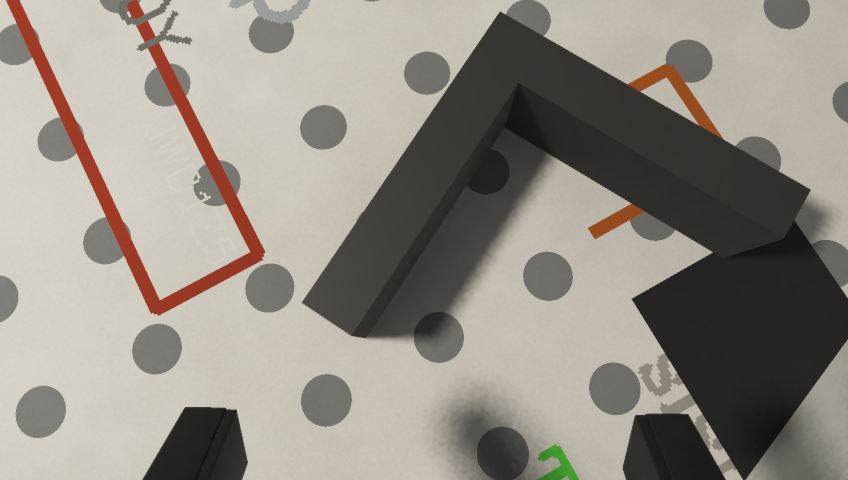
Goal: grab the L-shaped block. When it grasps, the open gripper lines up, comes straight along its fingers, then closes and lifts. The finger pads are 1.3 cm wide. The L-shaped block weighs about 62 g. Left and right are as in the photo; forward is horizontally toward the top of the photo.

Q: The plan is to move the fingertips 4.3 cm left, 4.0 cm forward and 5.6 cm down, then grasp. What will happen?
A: A finger hits the L-shaped block on the way in.
